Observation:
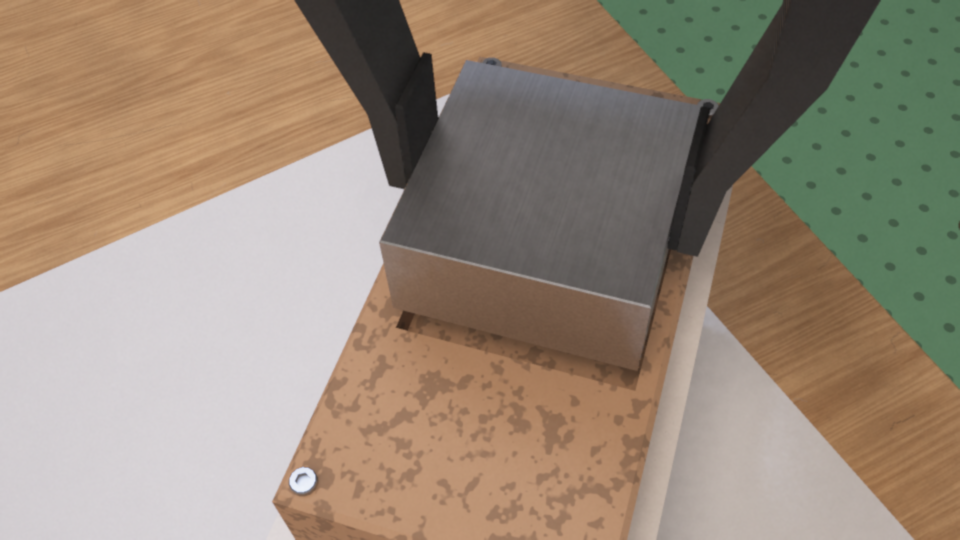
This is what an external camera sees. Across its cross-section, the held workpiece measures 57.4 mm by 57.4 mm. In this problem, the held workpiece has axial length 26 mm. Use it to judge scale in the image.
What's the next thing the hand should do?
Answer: It's lined up and straight, so guide it straight in.

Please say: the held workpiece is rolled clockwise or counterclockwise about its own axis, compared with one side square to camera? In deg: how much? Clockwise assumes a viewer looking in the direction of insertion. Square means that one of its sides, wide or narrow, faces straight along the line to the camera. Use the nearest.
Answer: 14 deg clockwise
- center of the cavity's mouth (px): (545, 260)
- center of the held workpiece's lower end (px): (546, 241)
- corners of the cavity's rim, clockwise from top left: (471, 153), (683, 199), (635, 390), (395, 327)
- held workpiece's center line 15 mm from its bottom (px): (547, 202)
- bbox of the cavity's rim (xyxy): [395, 153, 683, 390]
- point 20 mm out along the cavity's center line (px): (547, 210)
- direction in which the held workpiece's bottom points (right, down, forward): [0.04, 0.57, 0.82]

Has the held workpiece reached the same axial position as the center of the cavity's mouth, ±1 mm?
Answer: no
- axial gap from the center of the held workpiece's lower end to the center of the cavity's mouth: 8 mm
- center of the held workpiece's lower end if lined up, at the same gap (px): (546, 240)
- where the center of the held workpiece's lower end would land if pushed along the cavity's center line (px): (545, 261)
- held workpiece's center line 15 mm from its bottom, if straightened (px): (547, 202)
